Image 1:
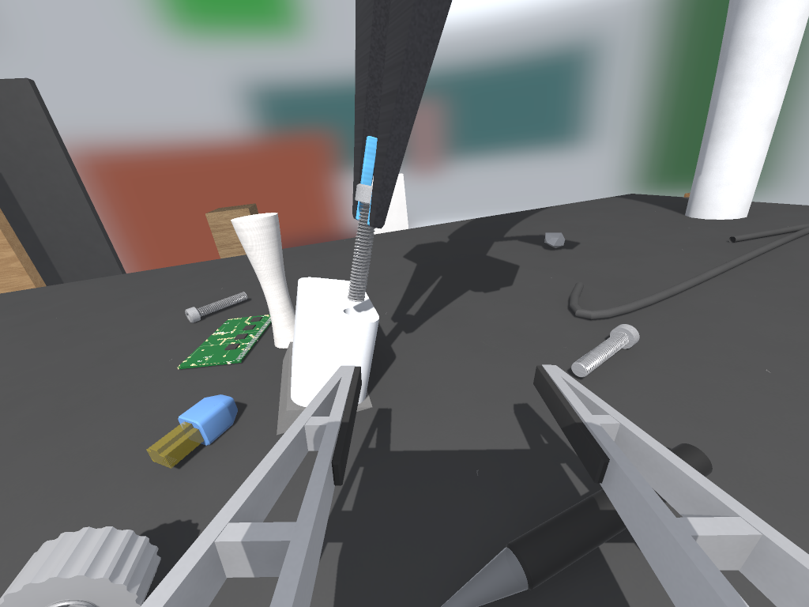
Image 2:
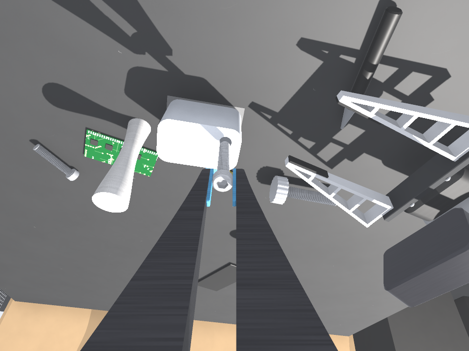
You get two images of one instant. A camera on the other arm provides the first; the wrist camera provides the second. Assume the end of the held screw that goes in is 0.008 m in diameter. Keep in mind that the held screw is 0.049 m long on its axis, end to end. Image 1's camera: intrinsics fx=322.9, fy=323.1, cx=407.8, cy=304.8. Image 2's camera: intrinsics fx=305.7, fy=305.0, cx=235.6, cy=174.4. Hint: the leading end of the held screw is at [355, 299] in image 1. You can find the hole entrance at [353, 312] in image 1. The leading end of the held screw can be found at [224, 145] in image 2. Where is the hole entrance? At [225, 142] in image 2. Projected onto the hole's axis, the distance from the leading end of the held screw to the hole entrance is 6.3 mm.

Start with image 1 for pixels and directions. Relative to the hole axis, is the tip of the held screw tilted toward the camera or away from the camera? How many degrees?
0°
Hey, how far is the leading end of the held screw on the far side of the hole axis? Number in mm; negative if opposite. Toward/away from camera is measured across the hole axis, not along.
+0.2
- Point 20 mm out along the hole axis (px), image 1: [359, 270]
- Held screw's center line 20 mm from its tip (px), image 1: [362, 256]
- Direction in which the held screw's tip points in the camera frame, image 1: [-0.19, 0.93, 0.32]
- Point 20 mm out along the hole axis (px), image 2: [224, 155]
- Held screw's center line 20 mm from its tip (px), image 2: [224, 159]
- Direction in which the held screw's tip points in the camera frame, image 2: [0.00, -0.54, 0.84]
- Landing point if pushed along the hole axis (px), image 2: [225, 142]
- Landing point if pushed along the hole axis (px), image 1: [354, 311]
